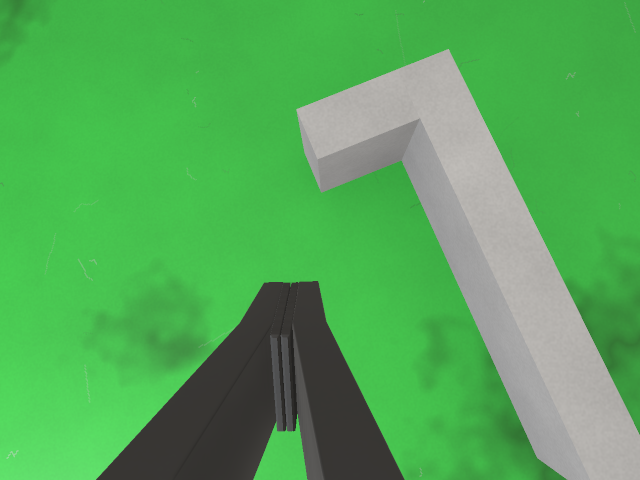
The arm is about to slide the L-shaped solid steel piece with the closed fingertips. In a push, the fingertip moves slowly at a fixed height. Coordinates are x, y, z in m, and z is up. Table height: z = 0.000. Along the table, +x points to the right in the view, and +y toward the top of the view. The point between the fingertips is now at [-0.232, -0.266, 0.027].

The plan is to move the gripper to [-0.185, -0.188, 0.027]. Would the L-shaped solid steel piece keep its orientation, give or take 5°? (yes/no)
no

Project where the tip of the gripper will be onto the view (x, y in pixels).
[475, 22]

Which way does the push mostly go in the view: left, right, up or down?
up

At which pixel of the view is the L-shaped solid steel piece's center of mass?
[465, 238]

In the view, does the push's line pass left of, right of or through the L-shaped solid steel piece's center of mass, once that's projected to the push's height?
Left of it
